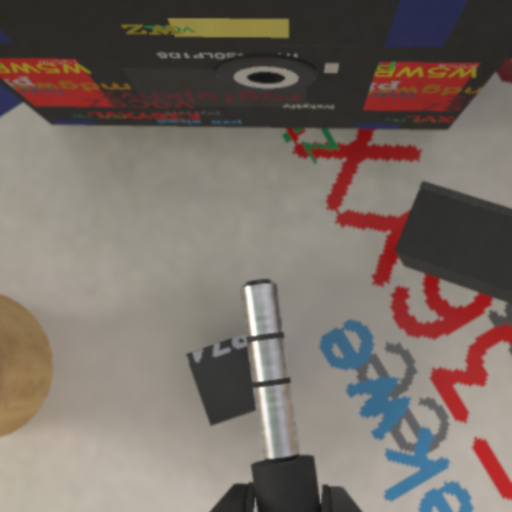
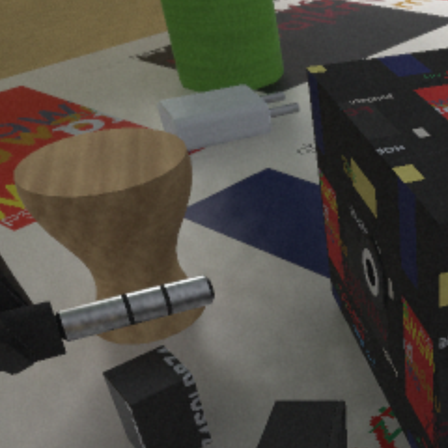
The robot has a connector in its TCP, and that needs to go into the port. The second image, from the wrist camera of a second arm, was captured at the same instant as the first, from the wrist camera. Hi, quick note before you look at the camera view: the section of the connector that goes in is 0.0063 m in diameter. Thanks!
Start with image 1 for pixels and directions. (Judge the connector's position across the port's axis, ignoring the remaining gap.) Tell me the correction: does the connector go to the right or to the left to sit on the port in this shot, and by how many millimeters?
To the right, 1 millimeter
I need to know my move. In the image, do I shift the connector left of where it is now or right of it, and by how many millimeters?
Right of it, 1 mm
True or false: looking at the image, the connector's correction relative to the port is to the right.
True
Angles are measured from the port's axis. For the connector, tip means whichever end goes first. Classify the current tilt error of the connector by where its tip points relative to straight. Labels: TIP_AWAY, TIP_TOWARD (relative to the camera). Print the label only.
TIP_AWAY
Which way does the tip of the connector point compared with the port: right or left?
Left
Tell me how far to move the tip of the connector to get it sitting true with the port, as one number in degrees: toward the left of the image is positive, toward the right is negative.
-9°
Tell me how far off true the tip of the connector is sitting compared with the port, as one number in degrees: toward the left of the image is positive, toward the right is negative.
9°
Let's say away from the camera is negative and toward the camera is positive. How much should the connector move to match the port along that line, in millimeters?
-4 mm
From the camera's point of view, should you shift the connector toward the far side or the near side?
The far side
